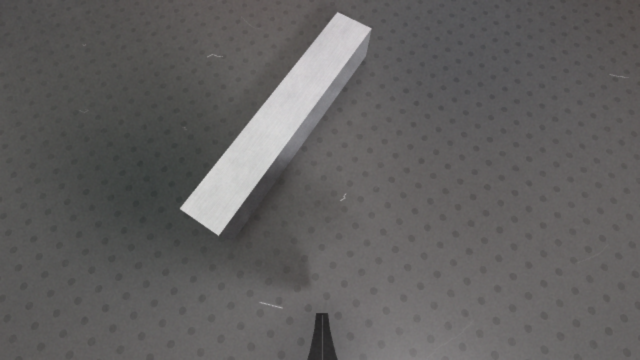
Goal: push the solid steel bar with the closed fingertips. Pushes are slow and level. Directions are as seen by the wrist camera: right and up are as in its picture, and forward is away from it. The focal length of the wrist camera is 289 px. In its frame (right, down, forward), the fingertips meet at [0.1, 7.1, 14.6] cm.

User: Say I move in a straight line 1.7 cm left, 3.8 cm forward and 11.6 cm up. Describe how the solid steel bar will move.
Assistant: It slides along with almost no turn.
